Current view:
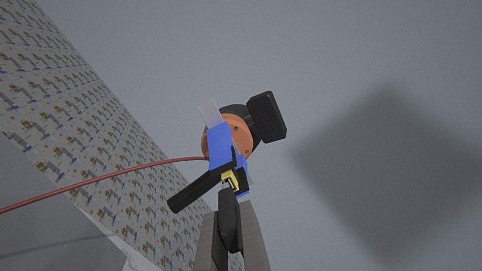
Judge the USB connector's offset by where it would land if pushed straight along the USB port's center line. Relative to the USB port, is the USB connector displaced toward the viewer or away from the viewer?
Toward the viewer
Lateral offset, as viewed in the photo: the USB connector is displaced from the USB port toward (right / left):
Left
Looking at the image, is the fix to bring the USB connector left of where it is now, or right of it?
The fix is to bring it right.
